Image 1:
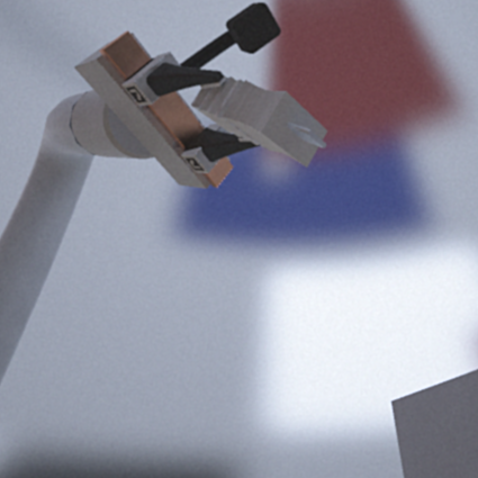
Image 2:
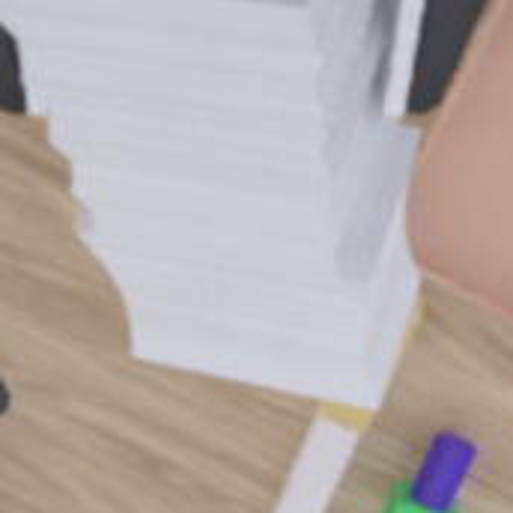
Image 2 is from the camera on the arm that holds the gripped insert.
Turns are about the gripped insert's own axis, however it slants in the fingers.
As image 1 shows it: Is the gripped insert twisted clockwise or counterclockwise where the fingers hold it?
counterclockwise
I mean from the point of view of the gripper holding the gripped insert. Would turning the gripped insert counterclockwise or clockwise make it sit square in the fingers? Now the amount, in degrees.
counterclockwise, 19.0 deg
